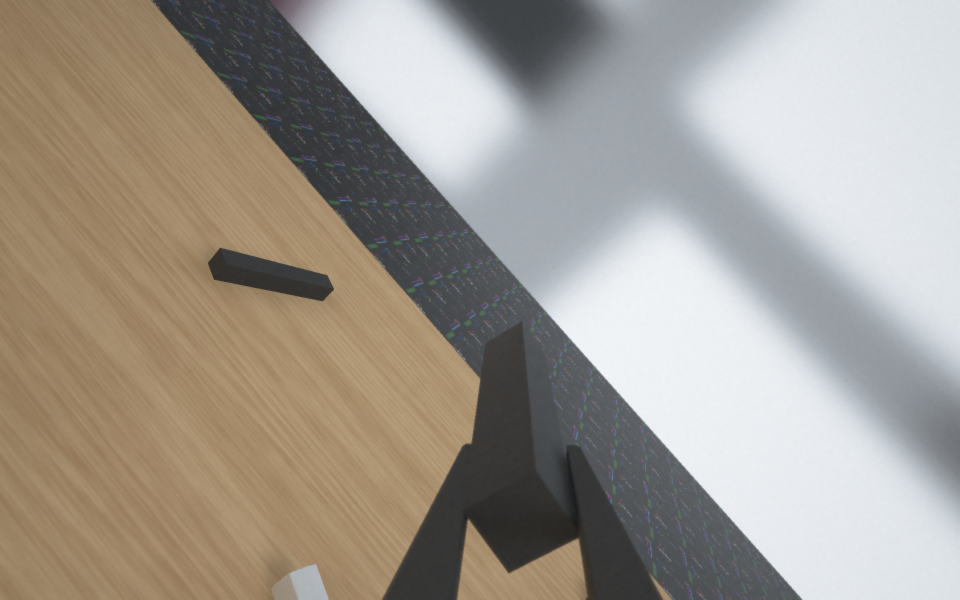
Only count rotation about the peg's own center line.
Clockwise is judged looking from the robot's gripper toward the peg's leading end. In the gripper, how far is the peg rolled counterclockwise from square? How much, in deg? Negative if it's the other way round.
+32
